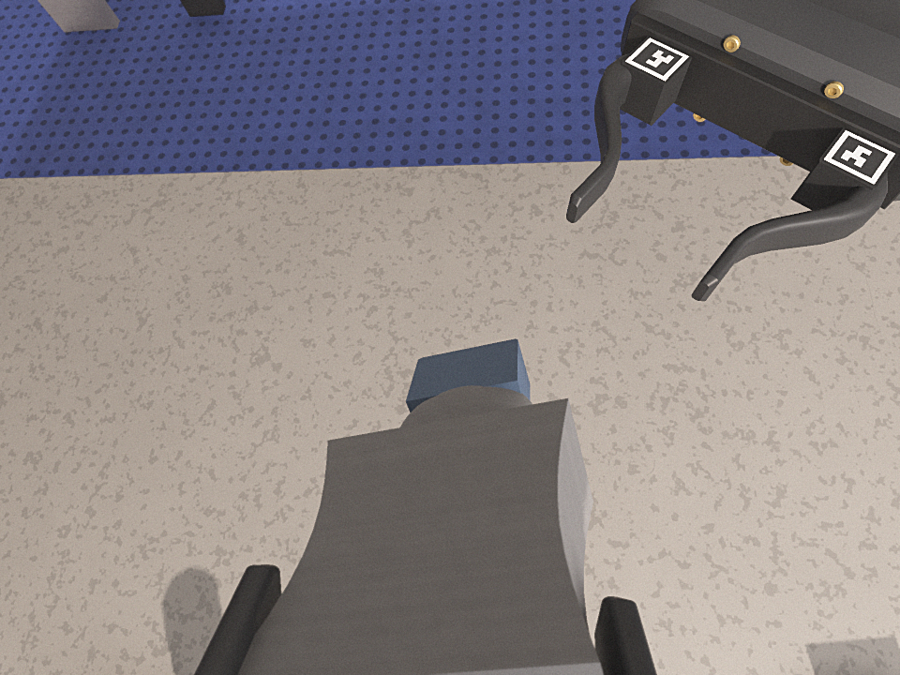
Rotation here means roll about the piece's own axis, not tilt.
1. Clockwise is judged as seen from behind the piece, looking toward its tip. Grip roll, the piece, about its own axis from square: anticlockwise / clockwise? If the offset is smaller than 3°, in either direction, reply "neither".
Anticlockwise

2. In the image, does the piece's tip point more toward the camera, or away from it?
Away

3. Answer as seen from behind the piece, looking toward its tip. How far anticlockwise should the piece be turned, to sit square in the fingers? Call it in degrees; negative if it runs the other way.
-20.1

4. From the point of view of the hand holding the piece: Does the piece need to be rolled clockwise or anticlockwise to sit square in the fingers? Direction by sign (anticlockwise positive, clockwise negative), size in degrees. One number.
-20.1
